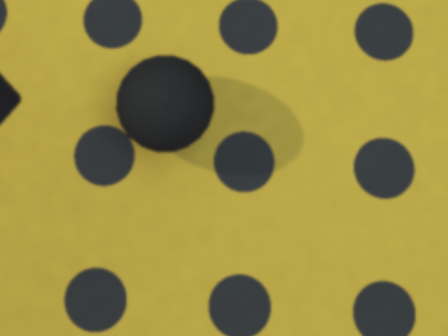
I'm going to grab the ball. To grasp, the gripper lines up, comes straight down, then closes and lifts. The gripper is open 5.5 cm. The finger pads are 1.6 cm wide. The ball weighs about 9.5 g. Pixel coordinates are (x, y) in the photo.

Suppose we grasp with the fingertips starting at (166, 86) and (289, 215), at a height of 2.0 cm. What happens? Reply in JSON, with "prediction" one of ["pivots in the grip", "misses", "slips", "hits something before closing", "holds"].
{"prediction": "hits something before closing"}
